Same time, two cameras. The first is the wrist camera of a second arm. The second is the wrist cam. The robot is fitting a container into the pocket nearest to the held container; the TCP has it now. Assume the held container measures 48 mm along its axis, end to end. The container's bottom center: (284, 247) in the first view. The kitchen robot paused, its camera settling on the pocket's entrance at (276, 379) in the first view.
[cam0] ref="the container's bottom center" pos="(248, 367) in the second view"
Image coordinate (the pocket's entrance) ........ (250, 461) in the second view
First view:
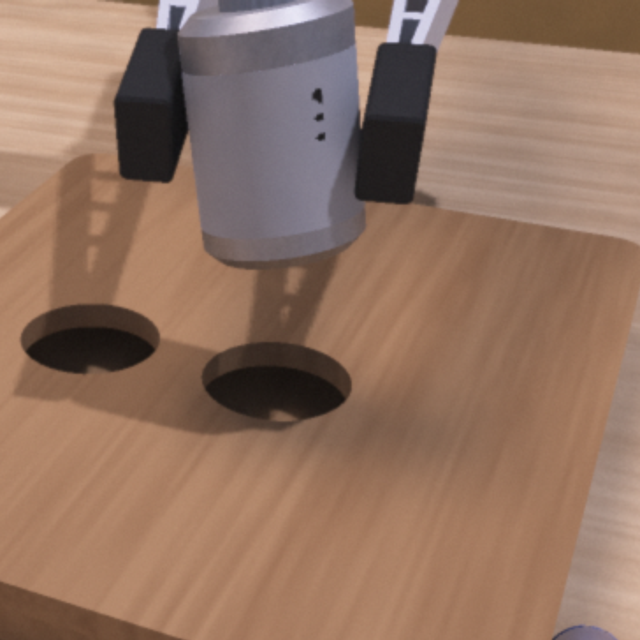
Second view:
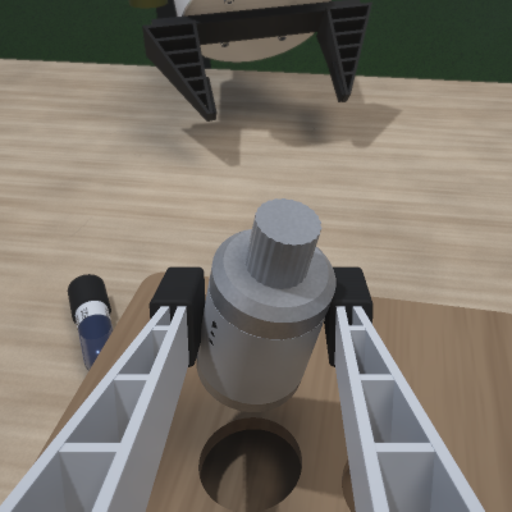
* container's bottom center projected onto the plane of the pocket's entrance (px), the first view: (269, 397)
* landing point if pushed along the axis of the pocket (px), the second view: (252, 440)
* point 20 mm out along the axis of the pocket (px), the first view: (286, 275)
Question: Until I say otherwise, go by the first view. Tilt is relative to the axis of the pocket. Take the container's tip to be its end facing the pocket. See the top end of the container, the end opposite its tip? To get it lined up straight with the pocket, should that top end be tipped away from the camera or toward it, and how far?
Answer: Toward the camera, 9 degrees.
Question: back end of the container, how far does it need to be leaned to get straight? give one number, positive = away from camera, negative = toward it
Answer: -9°
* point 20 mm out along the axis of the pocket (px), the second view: (247, 410)
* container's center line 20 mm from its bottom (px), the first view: (272, 117)
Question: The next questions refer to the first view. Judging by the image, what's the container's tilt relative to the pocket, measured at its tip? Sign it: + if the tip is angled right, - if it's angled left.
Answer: 11°
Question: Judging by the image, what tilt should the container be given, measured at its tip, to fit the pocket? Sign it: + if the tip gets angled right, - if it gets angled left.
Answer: -11°
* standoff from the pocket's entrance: 28 mm
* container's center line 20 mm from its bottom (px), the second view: (263, 314)
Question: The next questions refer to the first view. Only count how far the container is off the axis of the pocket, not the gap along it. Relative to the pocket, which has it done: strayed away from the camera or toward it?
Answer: toward
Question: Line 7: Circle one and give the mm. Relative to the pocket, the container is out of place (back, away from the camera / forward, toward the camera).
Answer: Forward, toward the camera, 6 mm
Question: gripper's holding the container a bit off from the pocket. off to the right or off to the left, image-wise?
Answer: to the left
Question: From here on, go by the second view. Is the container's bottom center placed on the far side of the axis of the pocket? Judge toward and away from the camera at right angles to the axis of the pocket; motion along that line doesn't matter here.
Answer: yes
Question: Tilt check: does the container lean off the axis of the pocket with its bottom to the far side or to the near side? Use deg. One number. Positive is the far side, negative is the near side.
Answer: 9
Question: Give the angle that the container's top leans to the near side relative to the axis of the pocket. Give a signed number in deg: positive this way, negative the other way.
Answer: 9
